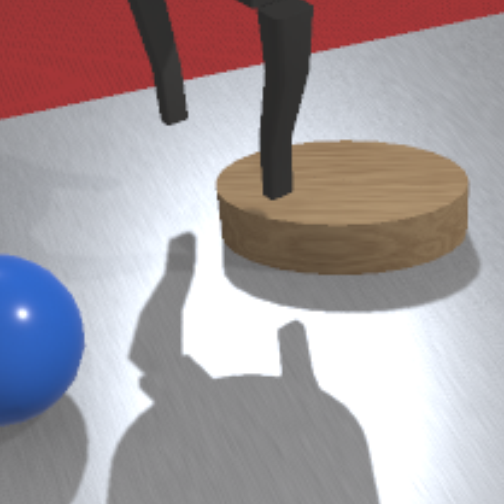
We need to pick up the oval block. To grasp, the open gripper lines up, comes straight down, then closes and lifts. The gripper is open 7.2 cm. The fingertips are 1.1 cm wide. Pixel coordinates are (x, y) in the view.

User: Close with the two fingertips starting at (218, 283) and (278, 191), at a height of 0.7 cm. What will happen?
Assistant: A finger hits the oval block on the way in.
